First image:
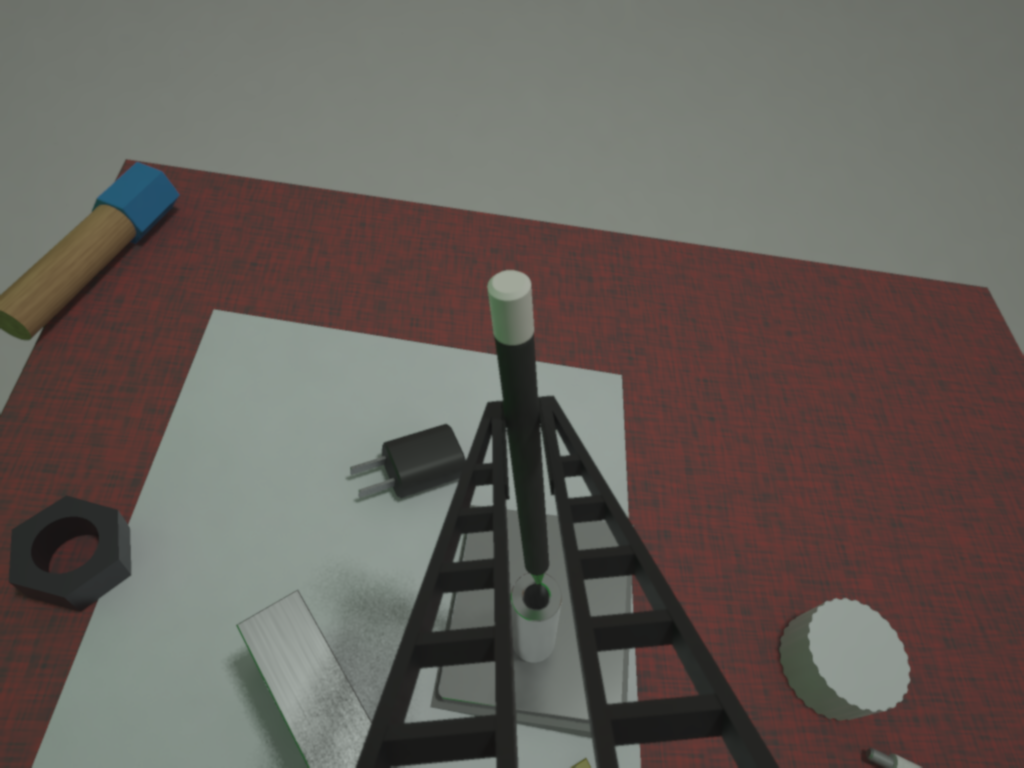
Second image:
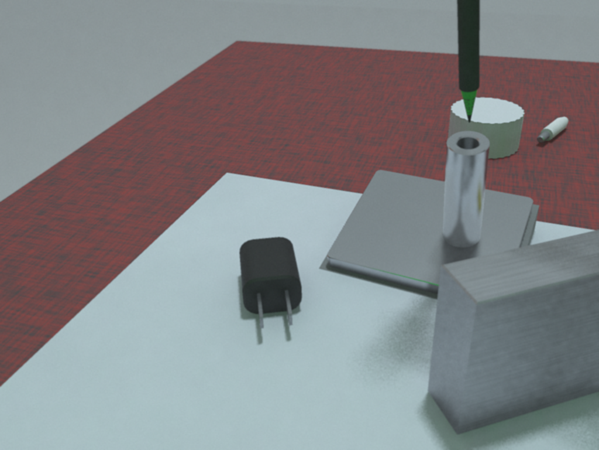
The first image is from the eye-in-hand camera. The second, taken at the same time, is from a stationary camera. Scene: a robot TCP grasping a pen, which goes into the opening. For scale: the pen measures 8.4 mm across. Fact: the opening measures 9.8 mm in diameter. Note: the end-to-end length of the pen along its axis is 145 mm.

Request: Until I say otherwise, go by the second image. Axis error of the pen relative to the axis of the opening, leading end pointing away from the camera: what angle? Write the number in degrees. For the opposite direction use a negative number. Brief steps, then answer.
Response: Leading end at (469, 122)
50 mm back along its center line: (468, 16)
If it were straight, that would be at (477, 12)
The difference has a component of 3.4 px closer to the camera
At about 1.13 px/mm, that's 3.4 / 1.13 = 3.0 mm
Its back end leans asin(3.0 / 50) = 3° that way, so its leading end points farther from the camera
So: 3

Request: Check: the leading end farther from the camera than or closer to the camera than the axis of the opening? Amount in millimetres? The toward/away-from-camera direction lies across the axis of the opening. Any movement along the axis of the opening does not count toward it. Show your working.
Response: The second image: leading end at (469, 122), opening at (468, 142)
The first image: leading end at (539, 585), opening at (536, 595)
Let g be the gap along the axis, d the offset away from the second image's camera, and s the offset to the right in the second image
s ≈ -0.1 mm
In the second image it looks 8.8 mm out along the axis: 0.82 g + 0.57 d = 8.8
In the first image it looks 0.7 mm across the axis (right is positive): 0.99 d + 0.16 s = 0.7
Solving: g = 10.2 mm, d = 0.7 mm
So: Farther, 0.7 mm
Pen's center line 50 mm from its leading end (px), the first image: (532, 518)
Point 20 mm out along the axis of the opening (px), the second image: (470, 103)
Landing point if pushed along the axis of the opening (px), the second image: (468, 141)
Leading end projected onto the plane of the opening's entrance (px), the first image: (538, 595)

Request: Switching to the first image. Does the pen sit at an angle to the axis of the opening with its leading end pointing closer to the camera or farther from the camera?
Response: Closer

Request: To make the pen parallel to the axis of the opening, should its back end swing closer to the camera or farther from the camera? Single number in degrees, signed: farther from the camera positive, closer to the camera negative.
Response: -3
